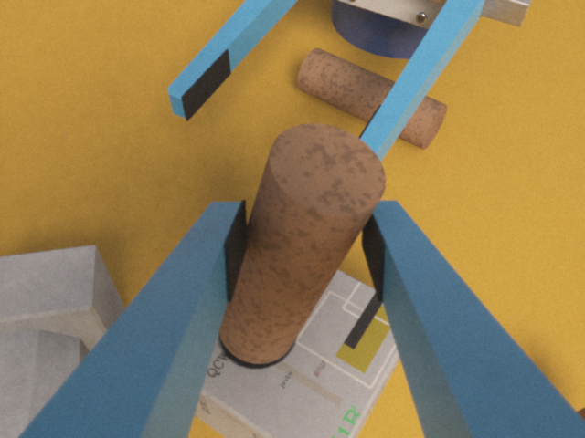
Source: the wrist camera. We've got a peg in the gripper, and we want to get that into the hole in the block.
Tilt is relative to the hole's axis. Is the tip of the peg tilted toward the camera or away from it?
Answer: away

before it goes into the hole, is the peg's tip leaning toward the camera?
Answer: no

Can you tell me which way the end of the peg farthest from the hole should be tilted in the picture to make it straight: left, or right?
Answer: Left

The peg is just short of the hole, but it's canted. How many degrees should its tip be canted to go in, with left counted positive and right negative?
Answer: -12°

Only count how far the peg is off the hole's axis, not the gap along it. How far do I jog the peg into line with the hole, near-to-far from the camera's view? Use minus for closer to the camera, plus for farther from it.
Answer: +0.9 mm

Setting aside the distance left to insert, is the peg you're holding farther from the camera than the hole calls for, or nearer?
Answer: Nearer
